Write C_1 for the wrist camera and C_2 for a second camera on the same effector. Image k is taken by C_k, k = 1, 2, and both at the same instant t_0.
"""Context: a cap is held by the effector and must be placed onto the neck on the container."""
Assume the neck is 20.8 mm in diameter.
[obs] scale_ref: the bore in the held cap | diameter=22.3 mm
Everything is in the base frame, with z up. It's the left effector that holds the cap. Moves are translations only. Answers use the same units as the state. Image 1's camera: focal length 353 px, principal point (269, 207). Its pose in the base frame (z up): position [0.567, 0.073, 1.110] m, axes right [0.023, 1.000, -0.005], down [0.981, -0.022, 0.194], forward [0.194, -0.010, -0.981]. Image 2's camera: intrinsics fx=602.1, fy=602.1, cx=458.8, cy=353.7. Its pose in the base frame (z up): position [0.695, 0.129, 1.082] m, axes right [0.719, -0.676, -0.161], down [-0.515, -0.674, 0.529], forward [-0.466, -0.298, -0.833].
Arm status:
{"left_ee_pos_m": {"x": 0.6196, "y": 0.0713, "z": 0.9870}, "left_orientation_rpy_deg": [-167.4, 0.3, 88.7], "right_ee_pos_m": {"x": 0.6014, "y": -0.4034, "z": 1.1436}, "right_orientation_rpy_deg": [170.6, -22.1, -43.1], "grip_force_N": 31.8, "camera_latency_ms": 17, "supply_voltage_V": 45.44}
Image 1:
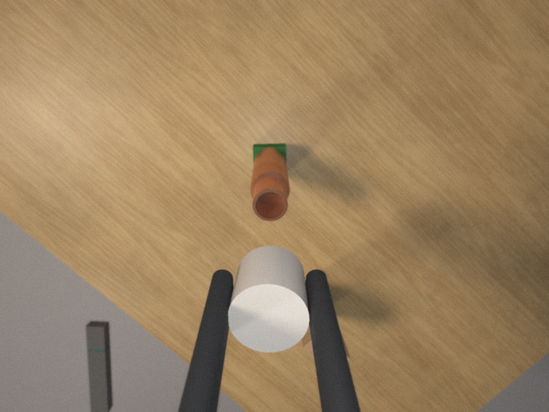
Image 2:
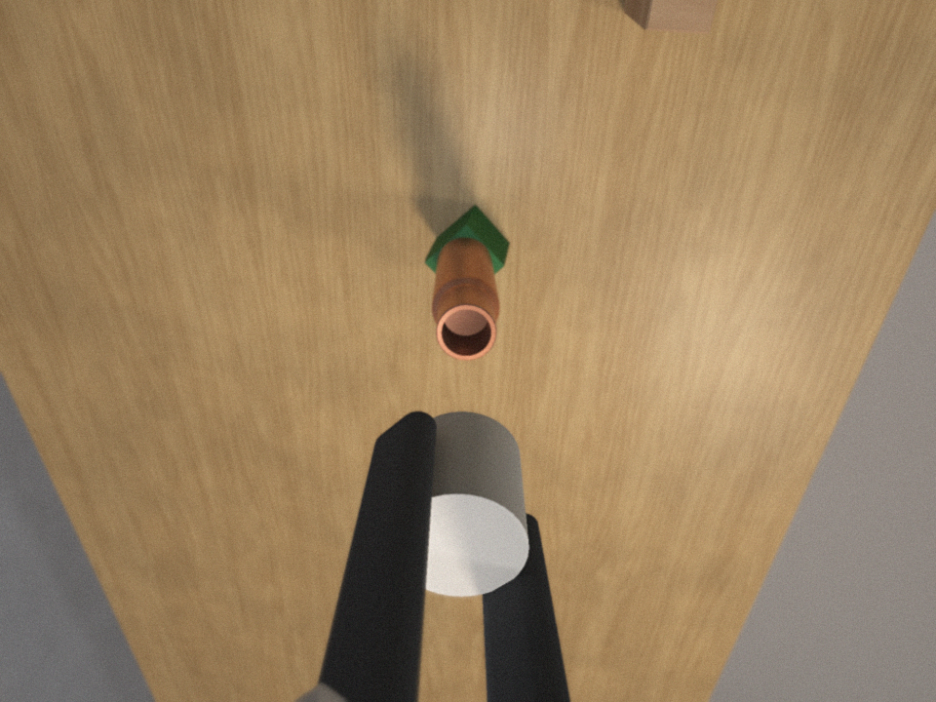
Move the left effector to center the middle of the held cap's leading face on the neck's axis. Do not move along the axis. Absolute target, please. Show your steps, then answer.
Now at {"x": 0.6196, "y": 0.0713, "z": 0.9870}
Move by {"x": 0.0020, "y": -0.0001, "z": -0.0004}
x: 0.6196 + 0.0020 = 0.6216
y: 0.0713 - 0.0001 = 0.0712
z: 0.9870 - 0.0004 = 0.9866
So: {"x": 0.6216, "y": 0.0712, "z": 0.9866}
